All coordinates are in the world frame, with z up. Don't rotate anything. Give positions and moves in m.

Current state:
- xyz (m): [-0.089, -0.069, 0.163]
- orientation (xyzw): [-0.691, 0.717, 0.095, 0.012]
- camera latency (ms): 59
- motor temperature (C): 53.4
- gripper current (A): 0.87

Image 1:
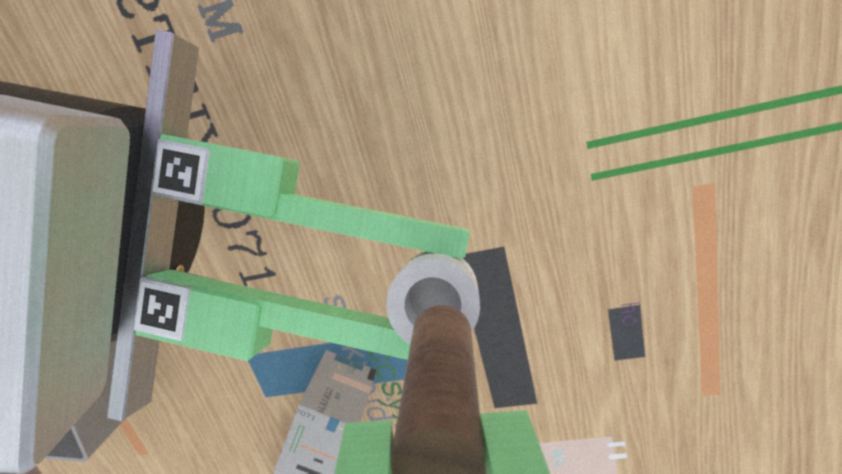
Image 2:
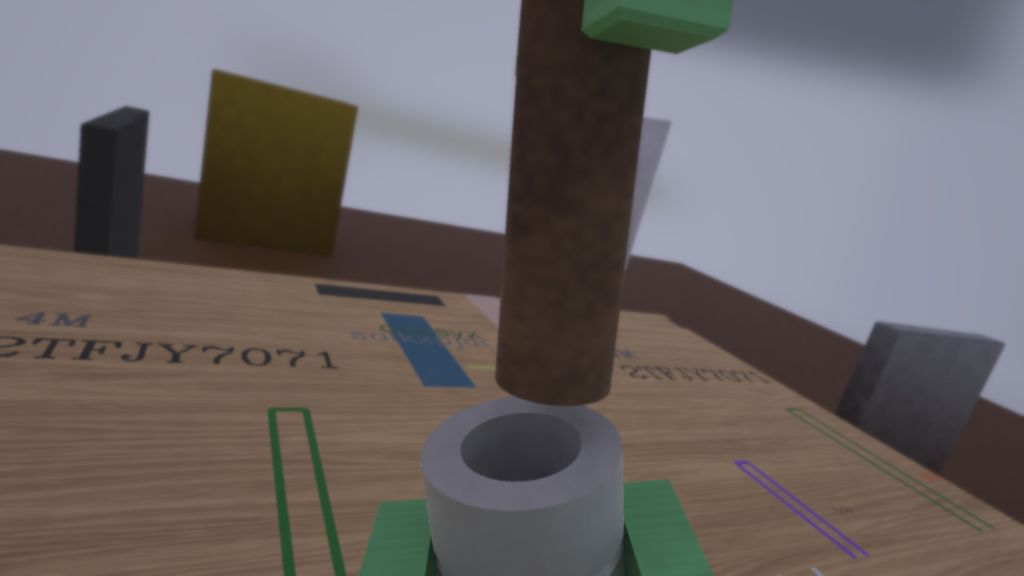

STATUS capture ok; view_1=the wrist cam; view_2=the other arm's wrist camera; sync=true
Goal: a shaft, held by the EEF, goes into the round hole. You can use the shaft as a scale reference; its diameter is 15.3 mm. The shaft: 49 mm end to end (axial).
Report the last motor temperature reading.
53.4 C
